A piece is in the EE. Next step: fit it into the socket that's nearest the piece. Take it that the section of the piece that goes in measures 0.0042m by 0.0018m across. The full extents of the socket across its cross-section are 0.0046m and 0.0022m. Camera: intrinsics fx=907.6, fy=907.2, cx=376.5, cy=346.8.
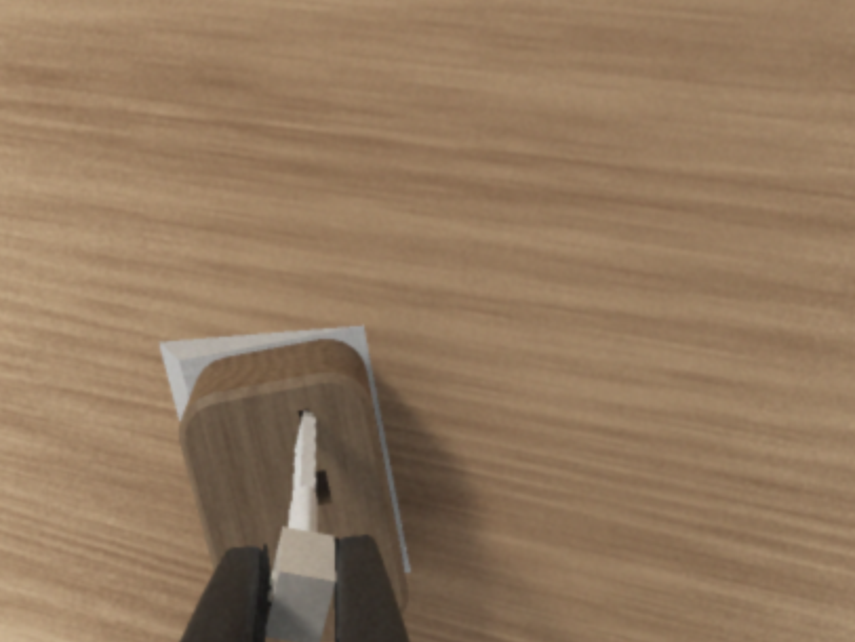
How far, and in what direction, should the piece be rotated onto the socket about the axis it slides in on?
24 degrees counterclockwise

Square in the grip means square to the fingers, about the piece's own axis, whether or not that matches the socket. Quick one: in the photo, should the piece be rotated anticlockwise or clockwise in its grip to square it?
It should be rotated anticlockwise in its grip.

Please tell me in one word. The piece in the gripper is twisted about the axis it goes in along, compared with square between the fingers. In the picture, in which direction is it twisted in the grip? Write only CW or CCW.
CW

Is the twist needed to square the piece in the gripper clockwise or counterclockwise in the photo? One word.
counterclockwise
